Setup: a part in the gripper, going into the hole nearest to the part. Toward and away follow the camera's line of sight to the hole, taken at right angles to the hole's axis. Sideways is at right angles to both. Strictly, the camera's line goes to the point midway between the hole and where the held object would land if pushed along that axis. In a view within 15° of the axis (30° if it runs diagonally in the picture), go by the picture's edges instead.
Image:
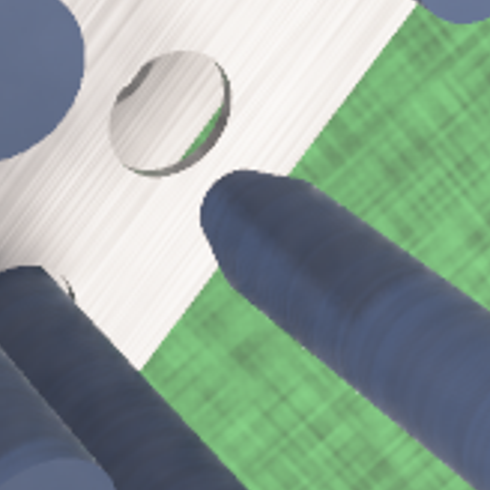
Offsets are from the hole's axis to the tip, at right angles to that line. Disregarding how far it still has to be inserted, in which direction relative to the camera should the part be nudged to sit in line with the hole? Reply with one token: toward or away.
toward
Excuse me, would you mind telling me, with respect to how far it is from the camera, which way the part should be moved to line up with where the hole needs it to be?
Nearer the camera
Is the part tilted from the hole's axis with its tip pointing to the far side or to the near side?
far side
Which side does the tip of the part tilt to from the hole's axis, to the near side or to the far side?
far side
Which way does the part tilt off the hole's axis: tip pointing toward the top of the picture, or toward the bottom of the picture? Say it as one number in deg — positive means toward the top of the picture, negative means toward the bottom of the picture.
-3
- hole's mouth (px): [171, 114]
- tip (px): [235, 207]
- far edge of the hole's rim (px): [210, 150]
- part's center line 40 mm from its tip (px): [442, 367]
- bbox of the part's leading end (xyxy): [199, 169, 271, 245]
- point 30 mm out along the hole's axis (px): [307, 234]
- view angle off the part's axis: 40 degrees
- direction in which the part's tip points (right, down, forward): [-0.57, -0.44, 0.69]
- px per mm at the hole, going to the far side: 6.6
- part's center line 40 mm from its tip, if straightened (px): [440, 392]
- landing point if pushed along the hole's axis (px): [164, 143]
